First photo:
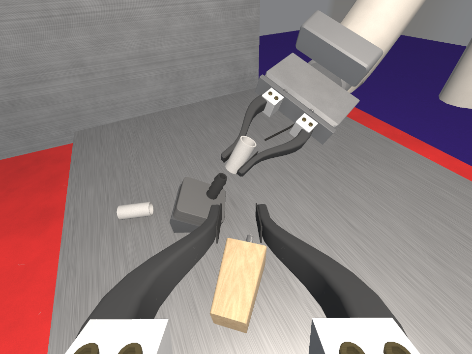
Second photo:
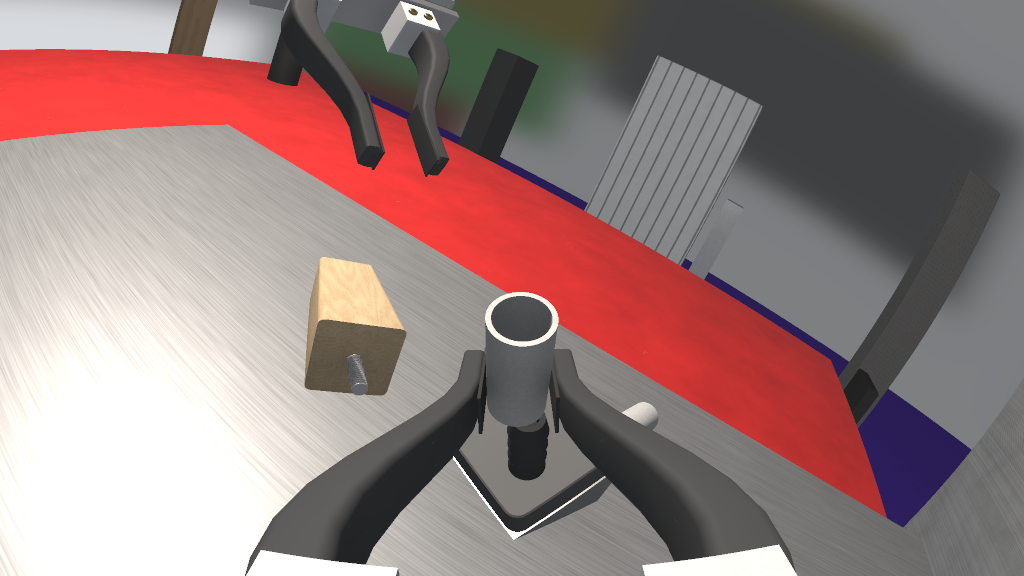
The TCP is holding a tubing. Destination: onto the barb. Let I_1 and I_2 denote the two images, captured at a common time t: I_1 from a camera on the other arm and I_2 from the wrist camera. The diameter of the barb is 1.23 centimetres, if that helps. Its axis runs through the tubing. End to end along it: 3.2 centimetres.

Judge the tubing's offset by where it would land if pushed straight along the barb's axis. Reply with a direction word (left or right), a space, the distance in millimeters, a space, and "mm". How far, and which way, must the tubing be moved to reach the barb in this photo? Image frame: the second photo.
right 3.3 mm
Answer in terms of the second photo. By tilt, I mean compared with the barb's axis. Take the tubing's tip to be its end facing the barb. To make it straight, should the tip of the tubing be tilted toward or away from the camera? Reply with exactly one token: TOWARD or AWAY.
TOWARD
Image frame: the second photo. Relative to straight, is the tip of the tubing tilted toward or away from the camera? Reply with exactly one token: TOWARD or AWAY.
AWAY
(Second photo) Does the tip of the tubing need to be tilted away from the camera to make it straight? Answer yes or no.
no
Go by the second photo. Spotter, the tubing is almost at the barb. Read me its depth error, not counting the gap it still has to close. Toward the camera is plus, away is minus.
+3.3 mm
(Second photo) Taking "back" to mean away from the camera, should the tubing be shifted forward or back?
back
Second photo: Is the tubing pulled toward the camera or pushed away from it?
pulled
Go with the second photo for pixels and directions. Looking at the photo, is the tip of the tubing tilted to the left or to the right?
To the left.
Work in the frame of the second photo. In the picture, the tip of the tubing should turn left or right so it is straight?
right
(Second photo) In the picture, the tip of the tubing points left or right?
left
